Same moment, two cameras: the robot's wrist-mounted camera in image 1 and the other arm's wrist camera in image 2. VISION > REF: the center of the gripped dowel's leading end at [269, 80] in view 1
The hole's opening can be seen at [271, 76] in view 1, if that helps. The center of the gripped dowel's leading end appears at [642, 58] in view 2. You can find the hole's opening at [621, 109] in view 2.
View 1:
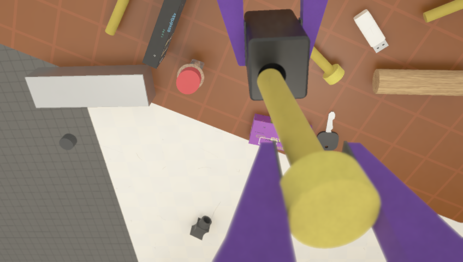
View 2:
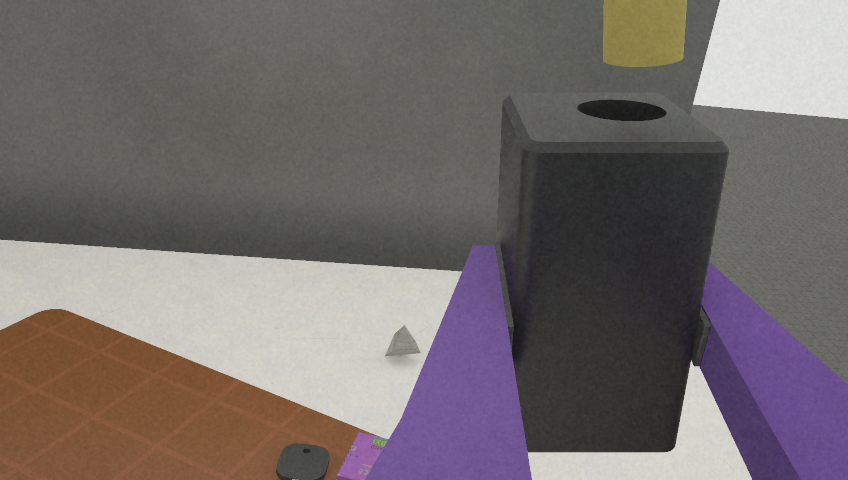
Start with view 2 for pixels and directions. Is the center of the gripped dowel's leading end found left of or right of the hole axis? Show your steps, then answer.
Leading end at [642, 58], hole at [621, 109]
Gap along the axis ≈ 7.4 mm
Pushed straight in, it lands at [635, 112]
Its miss has a component of 14.7 px right
Scale that way ≈ 7.38 px/mm
Offset = 14.7 / 7.38 = 2.0 mm
So: Right
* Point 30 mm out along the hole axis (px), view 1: [280, 109]
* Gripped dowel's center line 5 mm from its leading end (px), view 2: [643, 20]
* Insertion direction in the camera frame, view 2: [0.00, 0.91, 0.41]
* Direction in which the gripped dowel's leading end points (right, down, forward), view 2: [0.09, 0.90, 0.42]
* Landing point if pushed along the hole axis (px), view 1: [268, 73]
